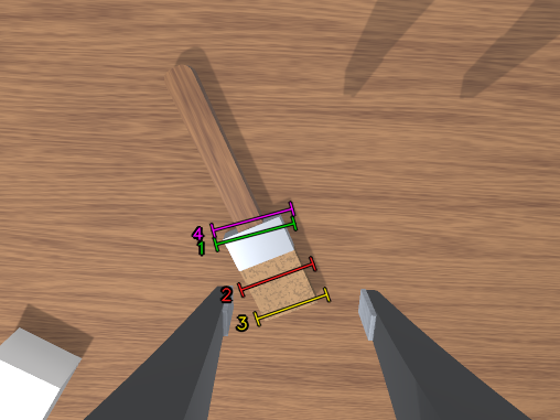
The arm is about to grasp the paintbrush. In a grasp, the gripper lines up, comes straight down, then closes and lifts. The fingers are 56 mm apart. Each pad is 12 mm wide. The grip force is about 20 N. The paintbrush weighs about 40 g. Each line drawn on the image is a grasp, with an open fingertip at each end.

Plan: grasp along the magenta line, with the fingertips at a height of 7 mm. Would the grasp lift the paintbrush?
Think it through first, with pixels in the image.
Open fingertips: [213, 230] and [292, 208]
Way in: clear.
The fingers overlap it by 6 mm from their tips.
Width at the pads: 31 mm
Once gripped, the pads press on it about 10° from head-on.
Weight: about 40 g
Center of mass: [250, 222], 2 mm horizontally from the middle of where it's gripped
The pads can hold that.
Answer: Yes
